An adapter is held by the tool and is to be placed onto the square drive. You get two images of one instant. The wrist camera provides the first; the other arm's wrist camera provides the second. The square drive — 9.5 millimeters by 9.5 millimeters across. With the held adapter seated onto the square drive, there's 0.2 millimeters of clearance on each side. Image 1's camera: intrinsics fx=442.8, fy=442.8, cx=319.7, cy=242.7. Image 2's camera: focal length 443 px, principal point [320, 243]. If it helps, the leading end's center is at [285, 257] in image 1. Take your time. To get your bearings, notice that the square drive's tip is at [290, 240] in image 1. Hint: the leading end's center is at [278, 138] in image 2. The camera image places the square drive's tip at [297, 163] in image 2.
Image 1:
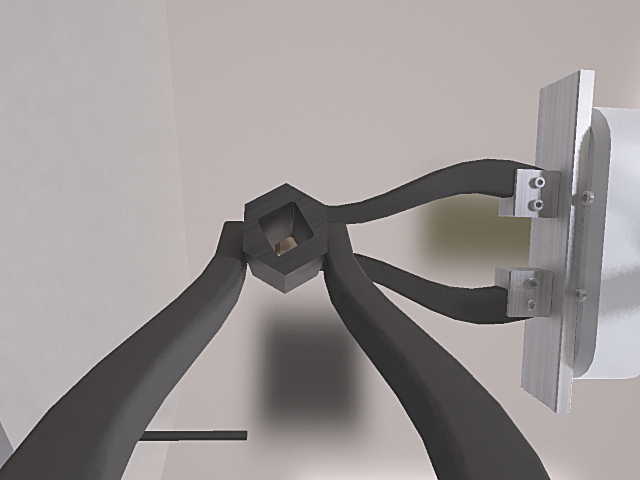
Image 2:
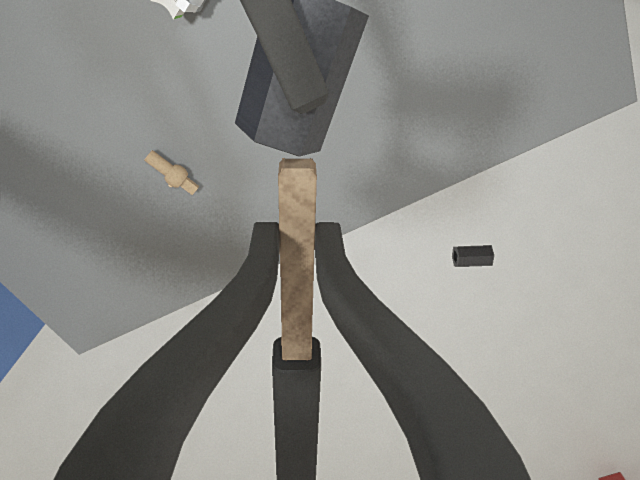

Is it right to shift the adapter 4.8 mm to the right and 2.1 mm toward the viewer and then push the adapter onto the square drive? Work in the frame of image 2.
No. Swing the adapter's tail end 18° to the left and 4° toward the viewer, pivoting on its leading end. Roll it 30° clockwise, as seen from its tail end. Then make that move, and push it straight on.
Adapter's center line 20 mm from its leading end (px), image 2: [303, 55]
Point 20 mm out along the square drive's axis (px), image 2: [297, 80]
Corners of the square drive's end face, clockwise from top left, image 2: [282, 157], [312, 157], [313, 169], [281, 169]
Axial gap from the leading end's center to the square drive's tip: 5.7 mm
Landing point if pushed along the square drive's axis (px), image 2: [278, 160]
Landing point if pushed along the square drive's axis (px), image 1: [284, 255]
